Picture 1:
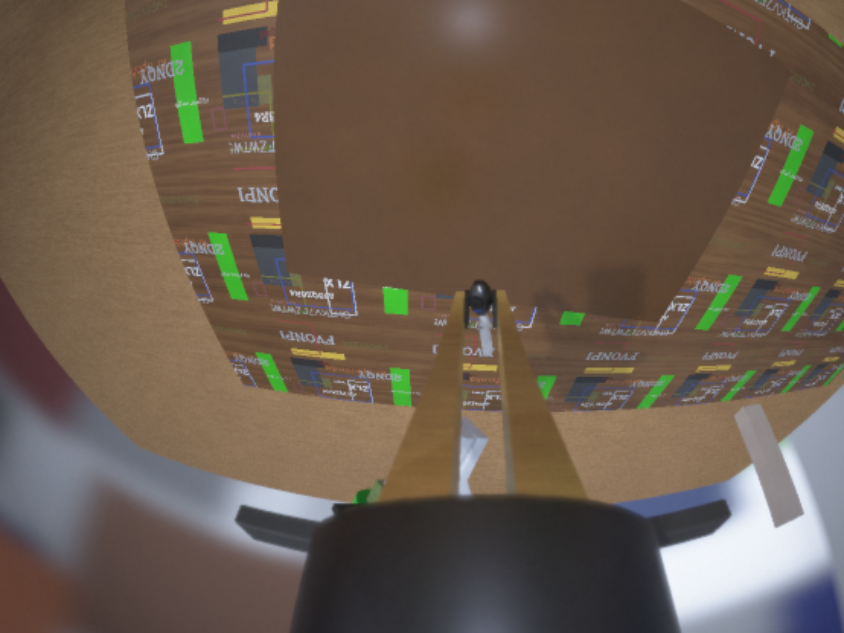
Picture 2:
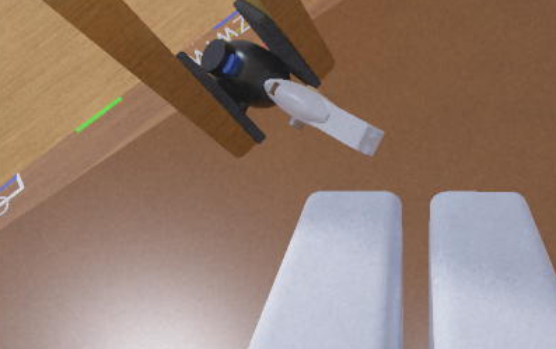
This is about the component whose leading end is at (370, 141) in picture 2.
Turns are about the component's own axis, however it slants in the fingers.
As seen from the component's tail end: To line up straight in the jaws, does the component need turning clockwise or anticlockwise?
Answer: anticlockwise
